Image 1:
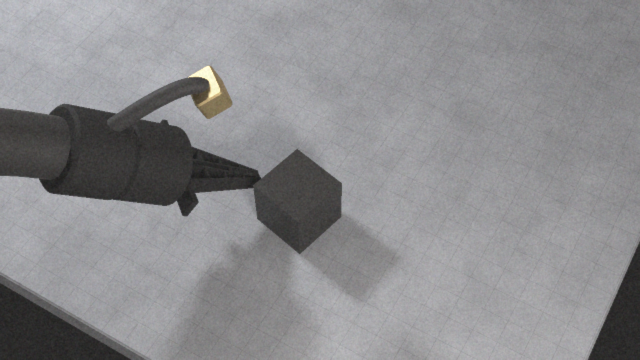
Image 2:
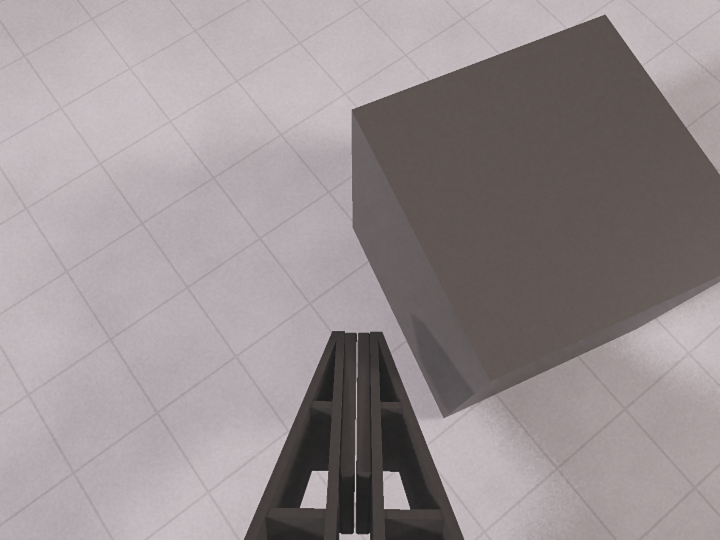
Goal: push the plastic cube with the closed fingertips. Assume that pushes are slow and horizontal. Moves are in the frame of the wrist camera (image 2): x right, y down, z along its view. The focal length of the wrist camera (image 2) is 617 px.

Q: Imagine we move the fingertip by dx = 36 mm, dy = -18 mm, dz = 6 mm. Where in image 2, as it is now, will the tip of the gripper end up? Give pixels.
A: (518, 276)

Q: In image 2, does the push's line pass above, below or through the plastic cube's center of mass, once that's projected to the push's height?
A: Below it

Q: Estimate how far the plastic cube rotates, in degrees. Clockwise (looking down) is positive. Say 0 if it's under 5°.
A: -15
